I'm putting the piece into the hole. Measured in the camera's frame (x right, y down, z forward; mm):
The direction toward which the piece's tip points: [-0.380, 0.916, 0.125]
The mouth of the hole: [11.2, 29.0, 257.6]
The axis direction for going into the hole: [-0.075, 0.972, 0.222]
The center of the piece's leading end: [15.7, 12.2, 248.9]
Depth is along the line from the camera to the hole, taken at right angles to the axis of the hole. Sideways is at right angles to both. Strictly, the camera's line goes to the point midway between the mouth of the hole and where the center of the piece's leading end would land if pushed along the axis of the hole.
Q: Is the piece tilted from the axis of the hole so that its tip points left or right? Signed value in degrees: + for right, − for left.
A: -18

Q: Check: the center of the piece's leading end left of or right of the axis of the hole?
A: right

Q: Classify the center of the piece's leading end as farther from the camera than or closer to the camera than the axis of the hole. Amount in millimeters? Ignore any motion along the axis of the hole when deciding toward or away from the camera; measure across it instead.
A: closer, 5 mm

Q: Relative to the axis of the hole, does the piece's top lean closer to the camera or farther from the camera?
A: farther
